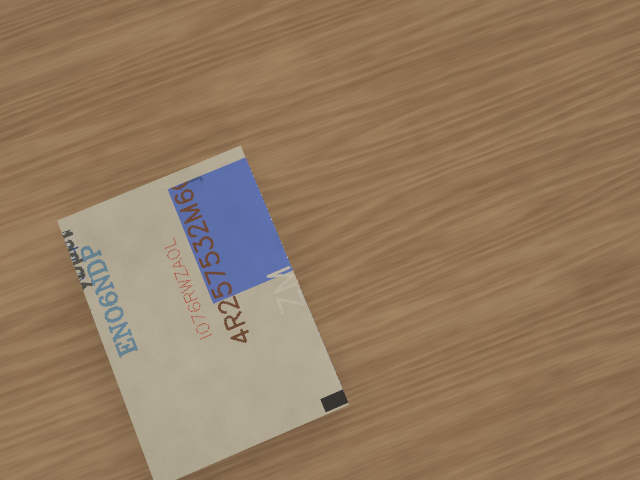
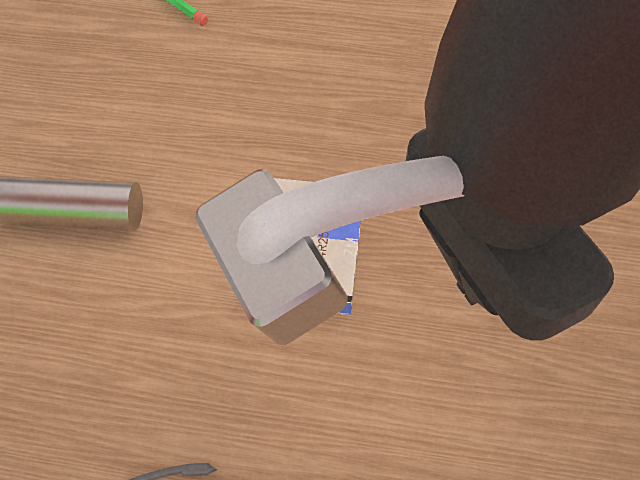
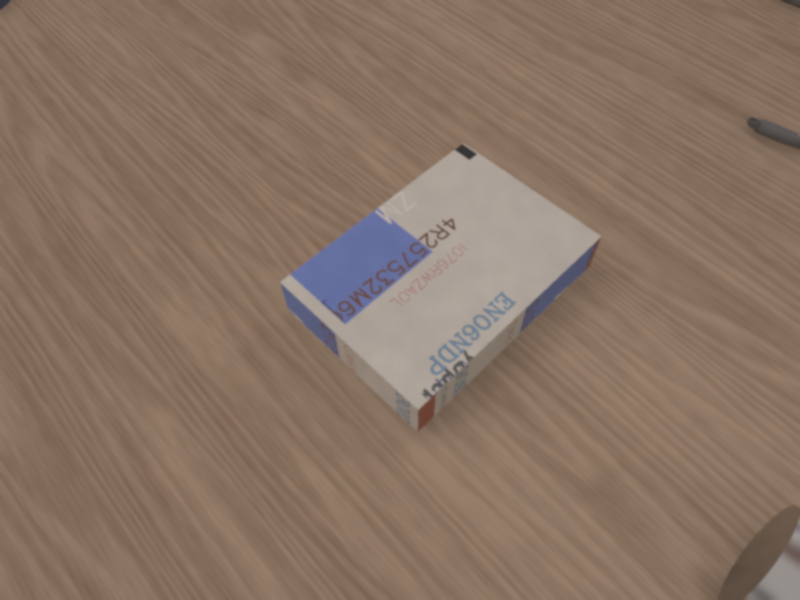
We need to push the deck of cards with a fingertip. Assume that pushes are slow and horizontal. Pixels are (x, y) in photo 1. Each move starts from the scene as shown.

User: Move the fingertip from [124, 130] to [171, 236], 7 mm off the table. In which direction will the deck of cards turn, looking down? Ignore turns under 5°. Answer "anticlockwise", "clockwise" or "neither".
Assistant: neither

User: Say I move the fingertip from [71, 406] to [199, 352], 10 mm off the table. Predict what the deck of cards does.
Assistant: It slides, and turns counterclockwise by about 25° (seen from above).

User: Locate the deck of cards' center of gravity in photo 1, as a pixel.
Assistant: [205, 311]
